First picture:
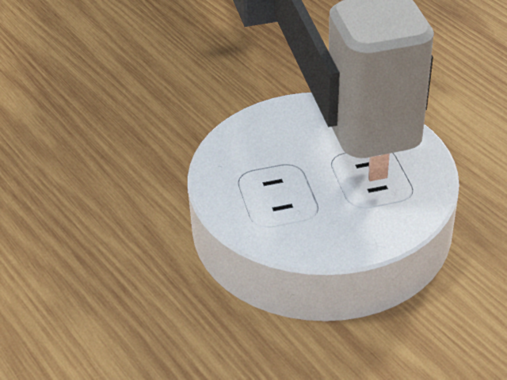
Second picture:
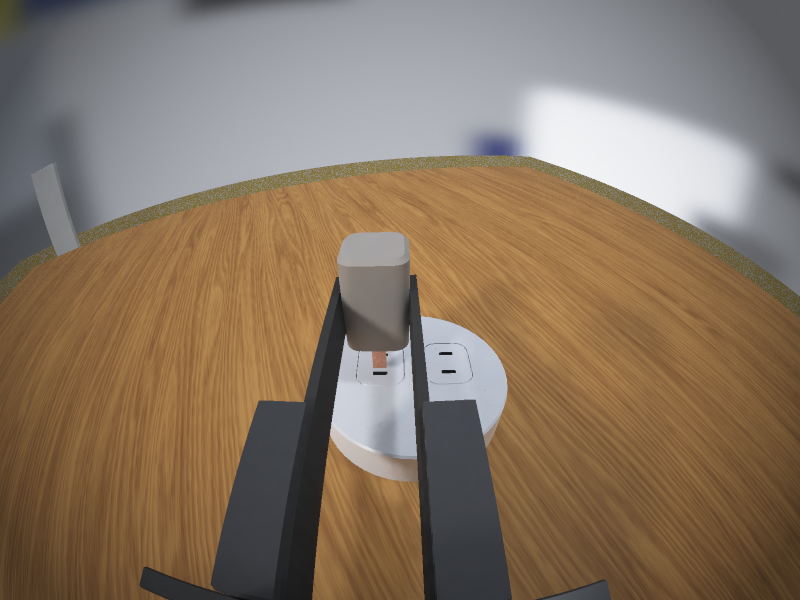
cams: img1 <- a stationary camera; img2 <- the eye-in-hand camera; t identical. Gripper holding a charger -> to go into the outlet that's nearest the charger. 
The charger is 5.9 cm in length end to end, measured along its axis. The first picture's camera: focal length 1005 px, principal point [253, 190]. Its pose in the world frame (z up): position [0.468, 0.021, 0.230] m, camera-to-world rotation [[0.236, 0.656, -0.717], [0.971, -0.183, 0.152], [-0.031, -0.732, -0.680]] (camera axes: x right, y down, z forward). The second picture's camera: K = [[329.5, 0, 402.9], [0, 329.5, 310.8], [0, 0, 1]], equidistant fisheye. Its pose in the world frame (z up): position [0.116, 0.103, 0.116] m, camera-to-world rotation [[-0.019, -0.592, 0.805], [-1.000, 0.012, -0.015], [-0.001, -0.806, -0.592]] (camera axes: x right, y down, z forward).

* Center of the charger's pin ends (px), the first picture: [371, 167]
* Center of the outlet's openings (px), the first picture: [371, 176]
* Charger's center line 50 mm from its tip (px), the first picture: [379, 43]
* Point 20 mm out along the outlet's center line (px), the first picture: [374, 131]
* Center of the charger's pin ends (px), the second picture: [380, 358]
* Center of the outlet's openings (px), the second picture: [380, 363]
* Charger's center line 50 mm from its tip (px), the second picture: [375, 266]
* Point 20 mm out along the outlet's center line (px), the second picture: [378, 332]
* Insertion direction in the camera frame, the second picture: [0.00, 0.81, 0.59]
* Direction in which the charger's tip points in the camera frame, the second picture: [0.00, 0.81, 0.59]
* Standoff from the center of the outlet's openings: 4.2 mm
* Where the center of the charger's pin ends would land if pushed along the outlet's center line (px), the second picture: [380, 364]
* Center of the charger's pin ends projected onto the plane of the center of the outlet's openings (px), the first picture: [371, 176]
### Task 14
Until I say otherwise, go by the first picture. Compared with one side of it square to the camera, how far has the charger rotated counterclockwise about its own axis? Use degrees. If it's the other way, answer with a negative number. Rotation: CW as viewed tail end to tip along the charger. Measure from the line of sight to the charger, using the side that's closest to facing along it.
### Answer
21
